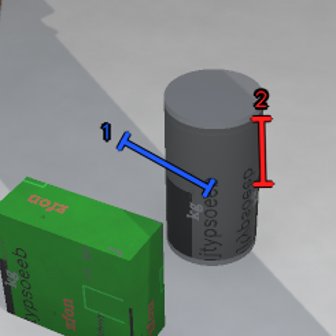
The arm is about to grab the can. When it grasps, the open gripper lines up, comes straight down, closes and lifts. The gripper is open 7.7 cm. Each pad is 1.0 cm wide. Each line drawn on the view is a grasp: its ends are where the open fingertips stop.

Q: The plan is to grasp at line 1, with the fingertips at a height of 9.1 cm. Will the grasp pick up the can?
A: No.
